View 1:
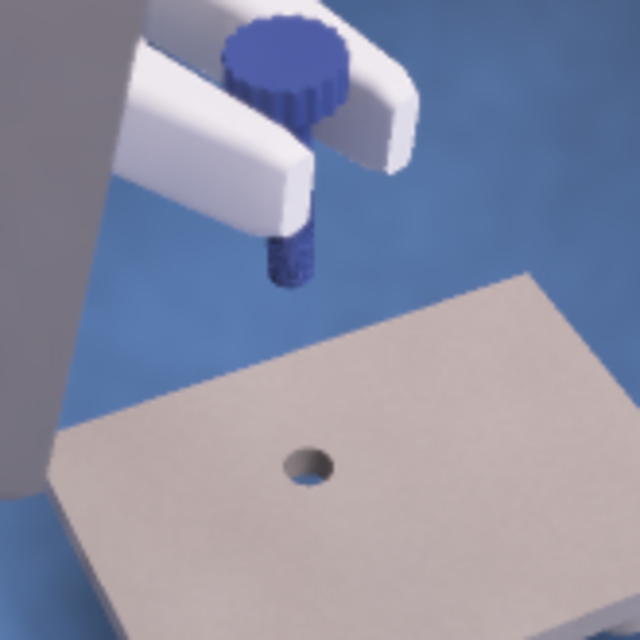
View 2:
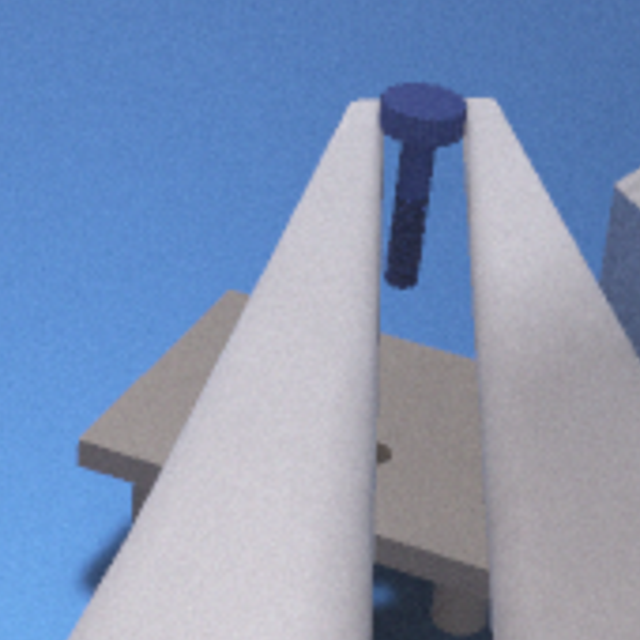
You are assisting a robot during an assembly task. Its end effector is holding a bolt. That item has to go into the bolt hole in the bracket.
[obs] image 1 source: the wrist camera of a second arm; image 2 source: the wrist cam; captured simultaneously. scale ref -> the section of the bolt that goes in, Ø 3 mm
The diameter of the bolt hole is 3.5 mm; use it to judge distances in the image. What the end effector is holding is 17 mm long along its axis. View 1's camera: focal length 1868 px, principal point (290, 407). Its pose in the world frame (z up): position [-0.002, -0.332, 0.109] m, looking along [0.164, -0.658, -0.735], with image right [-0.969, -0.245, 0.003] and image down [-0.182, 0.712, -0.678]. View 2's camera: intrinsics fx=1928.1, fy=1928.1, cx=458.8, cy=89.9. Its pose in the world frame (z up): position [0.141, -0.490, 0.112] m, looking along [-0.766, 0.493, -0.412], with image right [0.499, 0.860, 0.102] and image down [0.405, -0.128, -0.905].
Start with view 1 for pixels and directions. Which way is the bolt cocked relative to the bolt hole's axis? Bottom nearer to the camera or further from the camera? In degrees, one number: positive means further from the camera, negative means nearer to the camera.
1
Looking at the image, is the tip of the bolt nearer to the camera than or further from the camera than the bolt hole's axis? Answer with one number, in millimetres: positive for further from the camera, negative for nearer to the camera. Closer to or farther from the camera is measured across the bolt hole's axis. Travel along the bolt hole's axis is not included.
0.0
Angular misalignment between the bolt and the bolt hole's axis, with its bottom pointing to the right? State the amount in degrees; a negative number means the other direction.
1
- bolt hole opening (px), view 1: (308, 466)
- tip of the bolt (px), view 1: (290, 273)
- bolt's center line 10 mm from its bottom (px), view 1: (288, 150)
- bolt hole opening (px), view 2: (372, 453)
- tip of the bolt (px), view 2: (400, 280)
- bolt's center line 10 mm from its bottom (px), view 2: (414, 177)
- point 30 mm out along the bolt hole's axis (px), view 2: (402, 156)
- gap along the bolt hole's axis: 18.6 mm
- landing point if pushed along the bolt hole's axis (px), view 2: (382, 459)
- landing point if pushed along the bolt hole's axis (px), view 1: (290, 467)
